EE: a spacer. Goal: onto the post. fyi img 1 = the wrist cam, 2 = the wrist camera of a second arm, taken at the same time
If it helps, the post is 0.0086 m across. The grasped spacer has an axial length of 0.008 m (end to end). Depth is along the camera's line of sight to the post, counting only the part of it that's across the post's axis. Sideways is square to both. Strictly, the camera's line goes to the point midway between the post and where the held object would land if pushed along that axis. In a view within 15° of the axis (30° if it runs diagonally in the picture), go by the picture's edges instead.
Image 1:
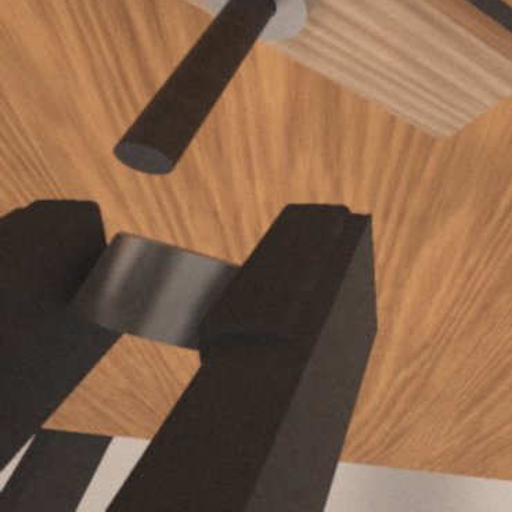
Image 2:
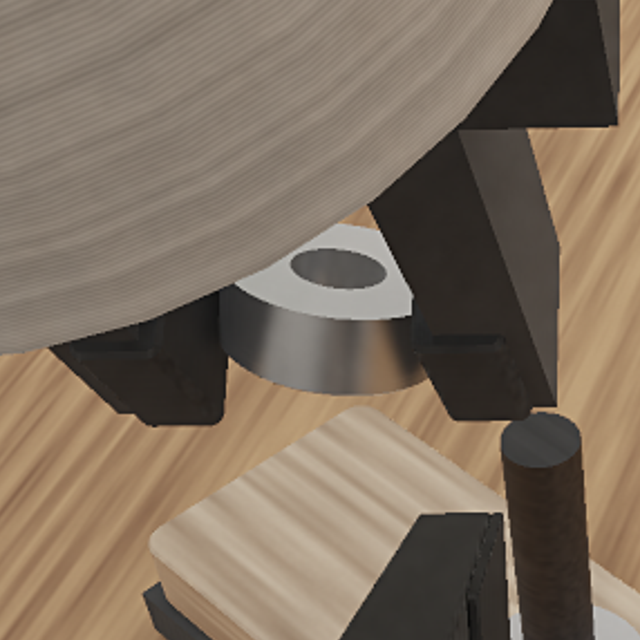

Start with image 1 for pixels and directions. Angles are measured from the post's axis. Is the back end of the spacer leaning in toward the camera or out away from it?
away
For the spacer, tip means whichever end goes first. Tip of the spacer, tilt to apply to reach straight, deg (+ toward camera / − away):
-18°
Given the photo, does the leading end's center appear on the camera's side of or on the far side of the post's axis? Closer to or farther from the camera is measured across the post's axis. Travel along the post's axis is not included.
Camera's side
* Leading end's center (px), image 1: (212, 258)
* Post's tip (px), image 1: (143, 159)
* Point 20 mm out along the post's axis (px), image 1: (42, 302)
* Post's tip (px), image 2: (540, 439)
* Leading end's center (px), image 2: (333, 344)
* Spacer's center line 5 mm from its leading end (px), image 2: (336, 297)
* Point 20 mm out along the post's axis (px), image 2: (526, 288)
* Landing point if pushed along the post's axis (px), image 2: (355, 452)
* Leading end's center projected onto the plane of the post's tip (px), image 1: (262, 157)
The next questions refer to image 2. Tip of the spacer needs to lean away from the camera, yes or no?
Yes
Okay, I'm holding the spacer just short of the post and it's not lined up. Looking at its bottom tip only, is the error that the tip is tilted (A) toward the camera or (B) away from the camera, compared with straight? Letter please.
A
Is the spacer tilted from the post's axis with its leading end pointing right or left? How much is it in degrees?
Left, 13 deg
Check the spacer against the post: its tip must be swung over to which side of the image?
Right
